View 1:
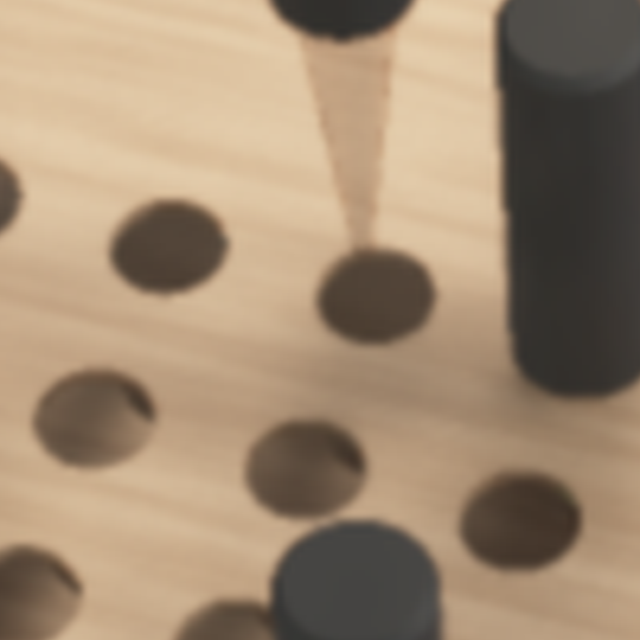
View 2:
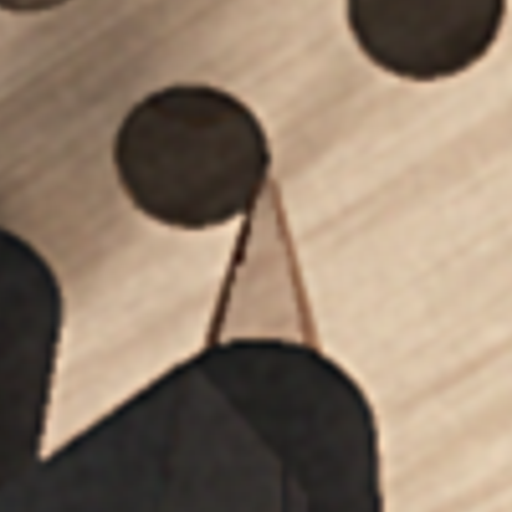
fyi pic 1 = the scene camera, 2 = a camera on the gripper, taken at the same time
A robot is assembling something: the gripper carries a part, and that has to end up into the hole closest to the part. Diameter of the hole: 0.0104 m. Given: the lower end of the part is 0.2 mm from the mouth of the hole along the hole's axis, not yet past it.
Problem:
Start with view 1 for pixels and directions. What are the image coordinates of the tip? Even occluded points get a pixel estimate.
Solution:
(362, 244)

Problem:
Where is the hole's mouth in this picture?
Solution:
(375, 295)

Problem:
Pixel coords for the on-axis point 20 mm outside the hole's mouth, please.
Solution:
(364, 149)

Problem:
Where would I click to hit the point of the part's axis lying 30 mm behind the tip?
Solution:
(346, 22)

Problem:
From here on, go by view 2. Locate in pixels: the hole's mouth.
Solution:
(191, 157)

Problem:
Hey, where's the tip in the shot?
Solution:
(265, 191)

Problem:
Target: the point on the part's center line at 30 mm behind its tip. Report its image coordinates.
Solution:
(261, 397)

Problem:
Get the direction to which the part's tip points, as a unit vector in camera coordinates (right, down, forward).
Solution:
[0.00, -0.45, 0.89]

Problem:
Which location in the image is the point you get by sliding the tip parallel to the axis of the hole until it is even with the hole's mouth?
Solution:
(265, 190)

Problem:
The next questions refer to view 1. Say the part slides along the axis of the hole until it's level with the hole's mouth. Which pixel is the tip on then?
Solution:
(362, 245)

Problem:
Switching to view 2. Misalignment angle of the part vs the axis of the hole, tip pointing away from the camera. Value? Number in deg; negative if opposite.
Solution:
0

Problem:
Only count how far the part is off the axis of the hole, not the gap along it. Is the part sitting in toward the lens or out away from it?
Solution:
out

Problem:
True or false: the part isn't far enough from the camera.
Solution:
False

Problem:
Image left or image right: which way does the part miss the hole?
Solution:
Image right

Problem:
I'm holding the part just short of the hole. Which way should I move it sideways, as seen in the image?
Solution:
Left.
